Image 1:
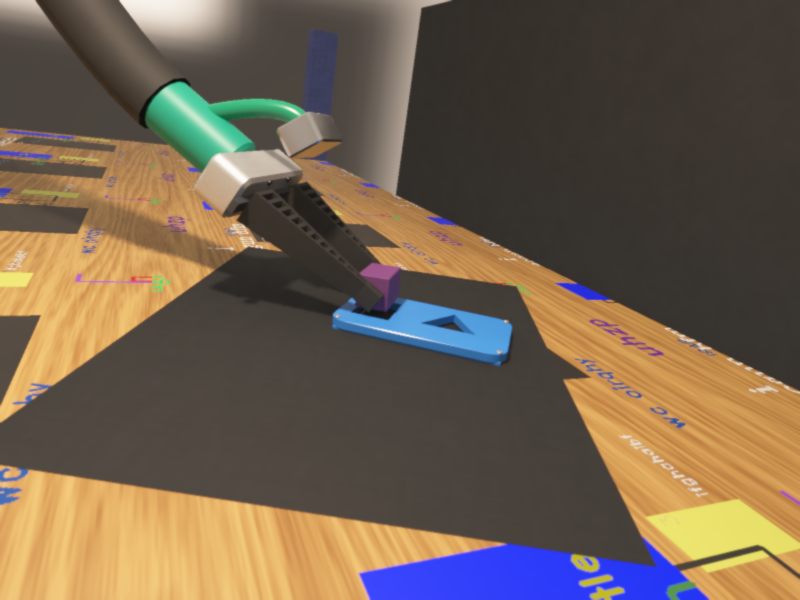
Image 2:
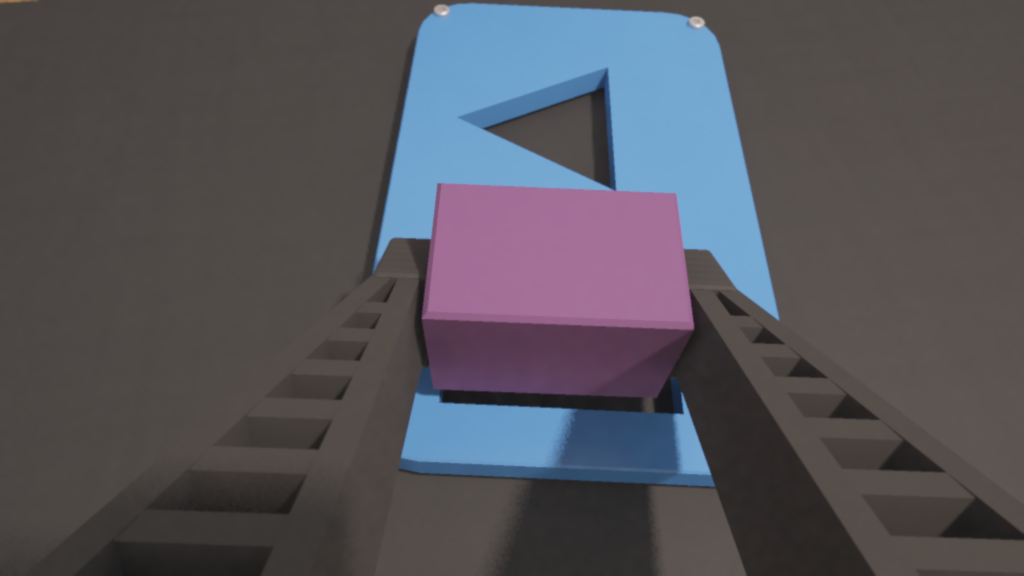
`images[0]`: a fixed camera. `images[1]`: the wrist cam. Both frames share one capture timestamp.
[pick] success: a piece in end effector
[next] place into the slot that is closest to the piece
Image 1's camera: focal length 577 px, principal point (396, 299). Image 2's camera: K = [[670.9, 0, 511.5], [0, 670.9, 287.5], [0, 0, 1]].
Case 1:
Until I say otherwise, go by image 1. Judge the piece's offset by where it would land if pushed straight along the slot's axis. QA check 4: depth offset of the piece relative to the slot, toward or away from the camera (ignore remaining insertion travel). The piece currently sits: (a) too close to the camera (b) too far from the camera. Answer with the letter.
b
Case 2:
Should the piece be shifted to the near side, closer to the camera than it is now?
Yes
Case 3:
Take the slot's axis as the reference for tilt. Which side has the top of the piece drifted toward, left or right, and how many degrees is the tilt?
Left, 2°
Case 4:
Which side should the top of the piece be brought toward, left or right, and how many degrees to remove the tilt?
Right, 2°
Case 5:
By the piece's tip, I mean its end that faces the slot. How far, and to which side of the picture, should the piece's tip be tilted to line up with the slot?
2° to the left
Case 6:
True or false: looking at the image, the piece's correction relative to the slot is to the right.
True
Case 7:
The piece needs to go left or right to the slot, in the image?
Right
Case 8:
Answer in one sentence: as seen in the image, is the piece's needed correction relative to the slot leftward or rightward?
Its needed correction is rightward.
